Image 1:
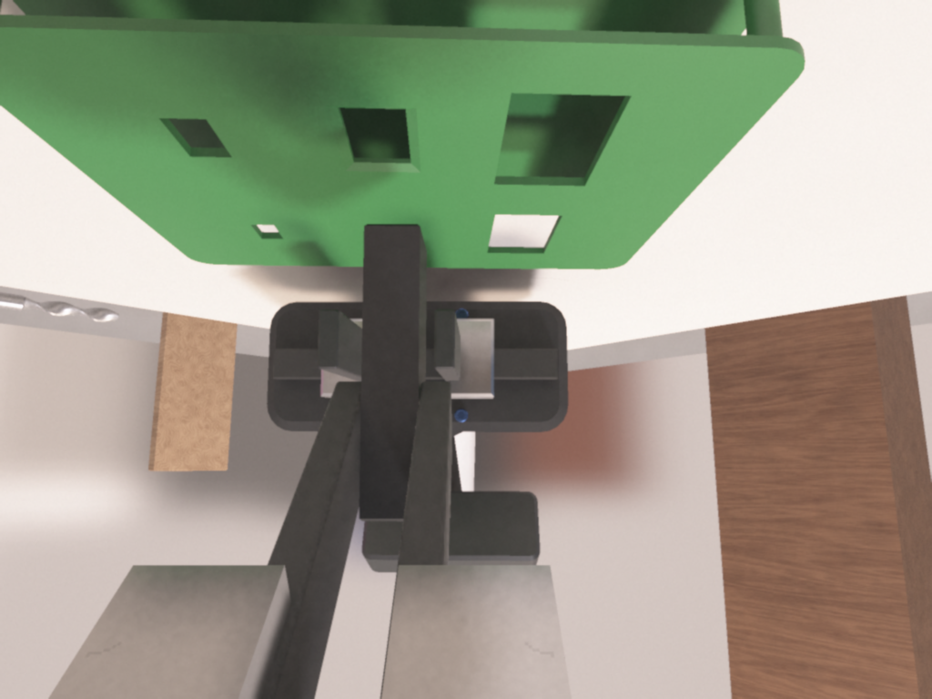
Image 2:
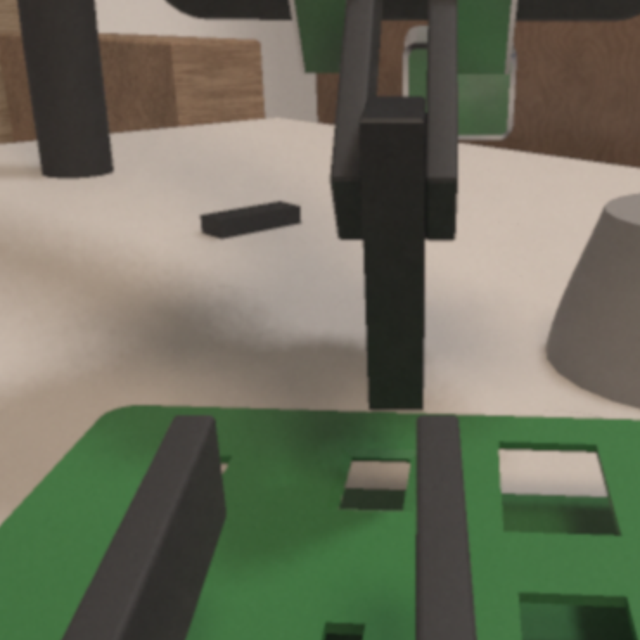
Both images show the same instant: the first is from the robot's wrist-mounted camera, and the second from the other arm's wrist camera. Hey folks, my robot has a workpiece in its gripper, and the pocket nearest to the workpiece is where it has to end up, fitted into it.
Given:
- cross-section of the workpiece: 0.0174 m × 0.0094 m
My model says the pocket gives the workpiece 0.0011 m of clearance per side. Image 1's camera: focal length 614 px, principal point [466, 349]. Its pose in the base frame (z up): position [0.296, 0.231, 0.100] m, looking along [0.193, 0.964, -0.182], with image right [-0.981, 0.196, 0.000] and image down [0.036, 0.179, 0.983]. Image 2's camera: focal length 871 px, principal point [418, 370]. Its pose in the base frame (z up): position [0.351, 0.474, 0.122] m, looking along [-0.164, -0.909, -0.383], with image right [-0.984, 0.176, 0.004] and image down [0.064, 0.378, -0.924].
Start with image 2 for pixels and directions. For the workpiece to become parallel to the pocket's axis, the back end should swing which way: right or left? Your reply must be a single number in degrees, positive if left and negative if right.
-0.5
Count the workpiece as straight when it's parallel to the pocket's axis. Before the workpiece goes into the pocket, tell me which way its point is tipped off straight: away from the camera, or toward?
Away
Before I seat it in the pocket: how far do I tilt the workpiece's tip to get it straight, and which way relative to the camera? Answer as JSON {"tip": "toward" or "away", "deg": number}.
{"tip": "toward", "deg": 5.7}
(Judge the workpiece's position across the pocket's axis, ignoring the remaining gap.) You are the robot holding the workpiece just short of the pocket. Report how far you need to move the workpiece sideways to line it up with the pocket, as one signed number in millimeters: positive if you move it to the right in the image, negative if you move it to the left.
-4.2 mm
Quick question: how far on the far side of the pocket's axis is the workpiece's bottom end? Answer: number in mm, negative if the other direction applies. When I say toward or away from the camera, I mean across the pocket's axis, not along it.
-0.2
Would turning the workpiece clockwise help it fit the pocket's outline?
Yes.
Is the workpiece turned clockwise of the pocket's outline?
No.
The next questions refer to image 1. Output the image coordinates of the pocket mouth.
[377, 142]
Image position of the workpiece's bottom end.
[397, 236]
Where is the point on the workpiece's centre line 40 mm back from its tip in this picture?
[395, 459]
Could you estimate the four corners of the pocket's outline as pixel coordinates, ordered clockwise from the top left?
[337, 112], [405, 114], [411, 167], [353, 166]
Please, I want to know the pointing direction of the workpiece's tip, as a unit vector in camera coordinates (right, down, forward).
[0.00, -1.00, 0.08]
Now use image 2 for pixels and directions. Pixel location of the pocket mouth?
[376, 478]
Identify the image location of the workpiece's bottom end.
[398, 387]
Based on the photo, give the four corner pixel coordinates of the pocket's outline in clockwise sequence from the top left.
[352, 452], [410, 454], [403, 506], [337, 504]
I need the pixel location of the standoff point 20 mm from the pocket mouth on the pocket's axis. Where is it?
[374, 380]
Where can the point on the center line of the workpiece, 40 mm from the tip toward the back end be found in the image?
[394, 166]
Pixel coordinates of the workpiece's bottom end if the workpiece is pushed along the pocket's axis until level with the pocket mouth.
[398, 478]
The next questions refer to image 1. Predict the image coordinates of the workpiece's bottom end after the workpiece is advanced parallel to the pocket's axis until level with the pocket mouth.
[399, 142]
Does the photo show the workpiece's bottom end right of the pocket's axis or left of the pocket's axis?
Right
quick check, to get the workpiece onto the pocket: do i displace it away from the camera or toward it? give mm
away from the camera, 0.6 mm
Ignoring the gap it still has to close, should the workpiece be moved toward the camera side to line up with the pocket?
No
